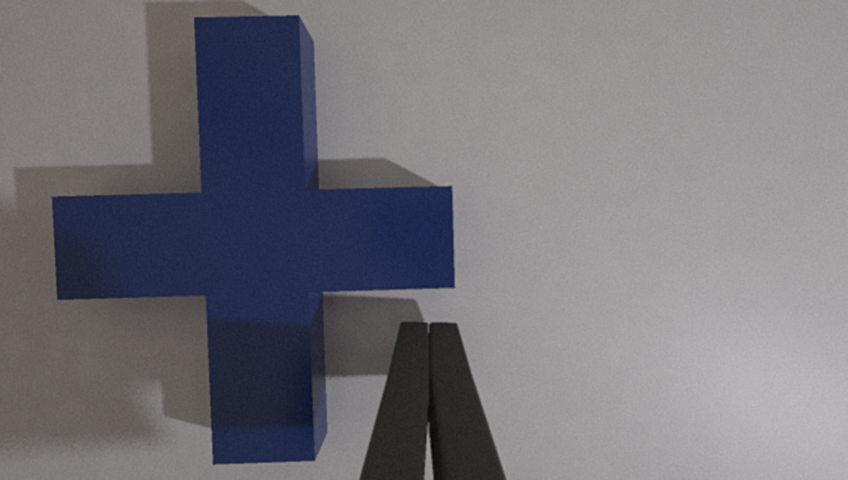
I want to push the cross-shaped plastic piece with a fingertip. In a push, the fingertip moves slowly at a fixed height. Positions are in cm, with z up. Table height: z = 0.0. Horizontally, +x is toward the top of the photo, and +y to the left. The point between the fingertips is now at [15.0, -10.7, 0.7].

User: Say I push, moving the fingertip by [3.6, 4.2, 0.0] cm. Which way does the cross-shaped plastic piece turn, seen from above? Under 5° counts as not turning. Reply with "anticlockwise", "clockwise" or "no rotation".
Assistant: anticlockwise

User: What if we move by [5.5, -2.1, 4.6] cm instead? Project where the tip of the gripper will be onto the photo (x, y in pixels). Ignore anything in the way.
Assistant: [539, 143]

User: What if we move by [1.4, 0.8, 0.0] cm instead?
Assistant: [401, 306]
